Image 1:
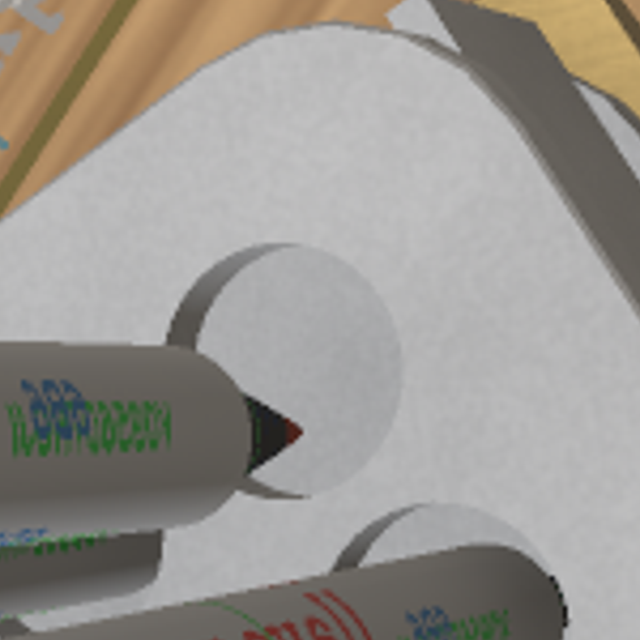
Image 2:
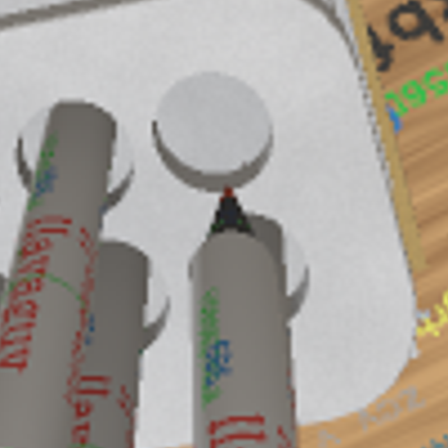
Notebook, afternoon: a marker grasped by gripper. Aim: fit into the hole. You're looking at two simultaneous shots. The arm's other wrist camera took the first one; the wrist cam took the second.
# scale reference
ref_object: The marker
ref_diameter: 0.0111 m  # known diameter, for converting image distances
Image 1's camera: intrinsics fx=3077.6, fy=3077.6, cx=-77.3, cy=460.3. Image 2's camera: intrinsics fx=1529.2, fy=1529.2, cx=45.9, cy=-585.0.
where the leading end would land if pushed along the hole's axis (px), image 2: (228, 166)

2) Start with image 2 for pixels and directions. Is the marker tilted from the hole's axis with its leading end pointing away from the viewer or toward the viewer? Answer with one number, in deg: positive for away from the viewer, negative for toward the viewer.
0.6
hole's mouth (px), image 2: (213, 132)

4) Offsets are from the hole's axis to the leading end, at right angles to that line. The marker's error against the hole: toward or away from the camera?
Away

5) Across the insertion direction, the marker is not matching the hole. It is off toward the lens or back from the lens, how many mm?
Back from the lens, 4.9 mm.
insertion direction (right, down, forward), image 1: [0.47, -0.04, 0.88]
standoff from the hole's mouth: 6.8 mm
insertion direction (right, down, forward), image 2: [0.12, 0.00, 0.99]
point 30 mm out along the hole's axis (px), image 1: (96, 378)
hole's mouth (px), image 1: (280, 371)
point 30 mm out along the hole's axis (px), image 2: (211, 240)
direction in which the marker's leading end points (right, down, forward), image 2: [0.09, 0.01, 1.00]
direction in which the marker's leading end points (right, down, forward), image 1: [0.45, -0.02, 0.89]
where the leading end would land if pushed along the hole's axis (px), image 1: (330, 429)
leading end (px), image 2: (228, 189)

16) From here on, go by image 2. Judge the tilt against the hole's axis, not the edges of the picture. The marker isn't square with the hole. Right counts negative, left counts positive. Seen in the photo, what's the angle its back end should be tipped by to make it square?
1.6°

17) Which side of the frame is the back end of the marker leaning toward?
Right
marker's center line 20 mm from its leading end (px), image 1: (180, 436)
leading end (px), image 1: (294, 432)
